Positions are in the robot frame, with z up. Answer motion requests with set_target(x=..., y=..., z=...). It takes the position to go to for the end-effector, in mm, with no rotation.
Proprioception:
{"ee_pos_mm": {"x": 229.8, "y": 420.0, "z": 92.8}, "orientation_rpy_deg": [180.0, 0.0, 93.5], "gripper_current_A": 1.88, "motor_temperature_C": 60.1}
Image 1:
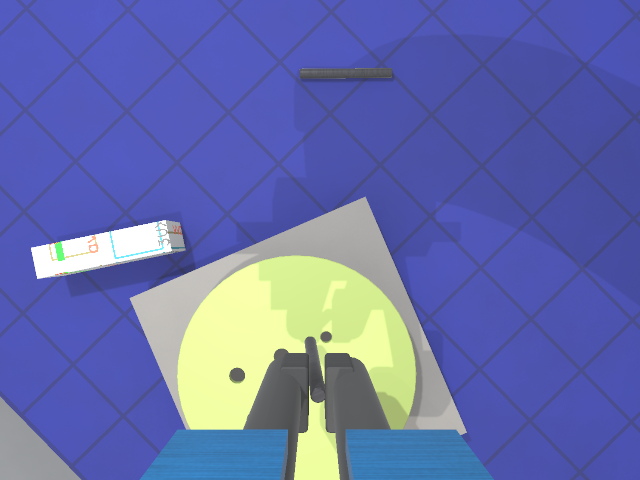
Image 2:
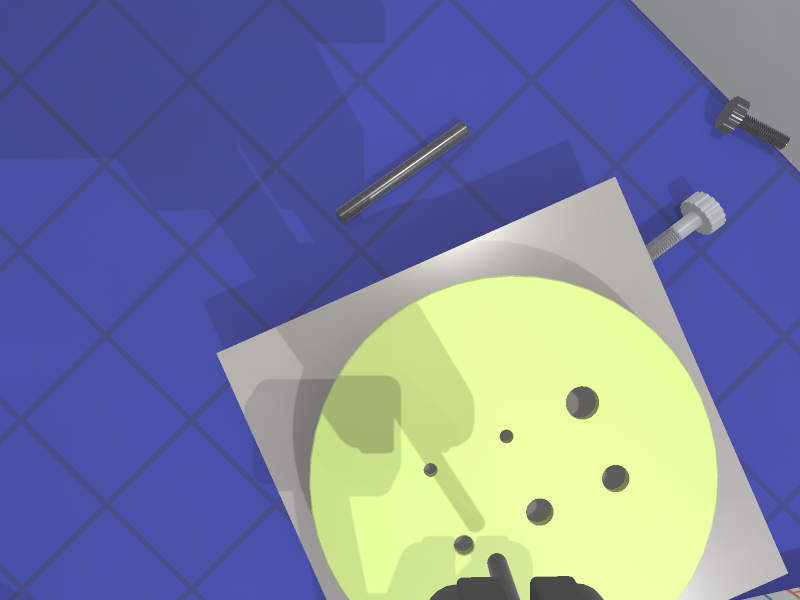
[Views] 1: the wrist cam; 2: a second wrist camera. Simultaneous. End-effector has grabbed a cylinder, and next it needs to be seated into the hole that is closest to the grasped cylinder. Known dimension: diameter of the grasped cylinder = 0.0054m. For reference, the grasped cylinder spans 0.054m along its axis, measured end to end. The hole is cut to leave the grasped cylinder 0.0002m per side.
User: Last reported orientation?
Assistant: [180.0, 0.0, 93.5]
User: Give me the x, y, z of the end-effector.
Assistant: {"x": 229.8, "y": 420.0, "z": 92.8}
